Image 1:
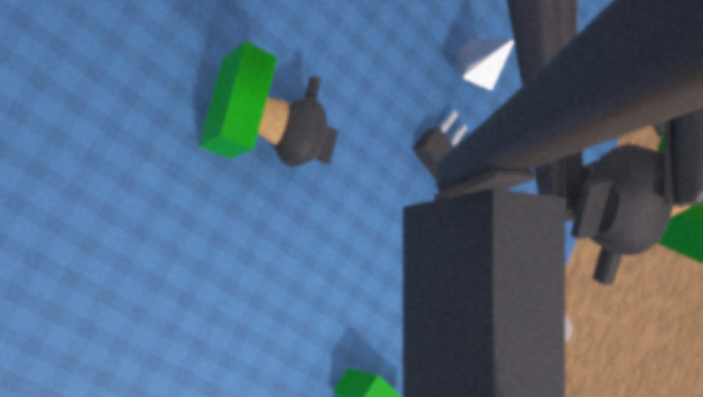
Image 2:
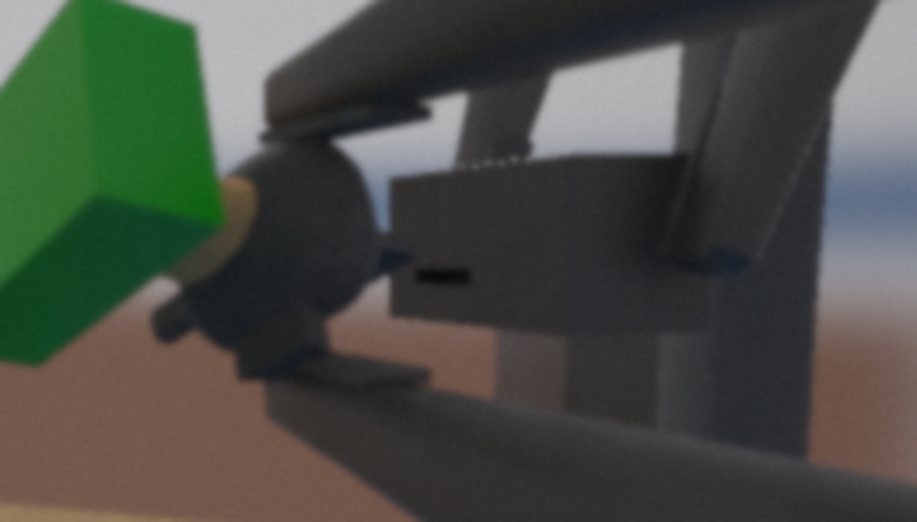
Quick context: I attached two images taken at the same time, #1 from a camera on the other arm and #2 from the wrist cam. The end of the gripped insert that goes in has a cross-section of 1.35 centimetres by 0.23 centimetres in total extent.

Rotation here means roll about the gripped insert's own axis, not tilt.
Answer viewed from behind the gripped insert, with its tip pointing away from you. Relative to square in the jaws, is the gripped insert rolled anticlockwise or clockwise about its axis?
anticlockwise
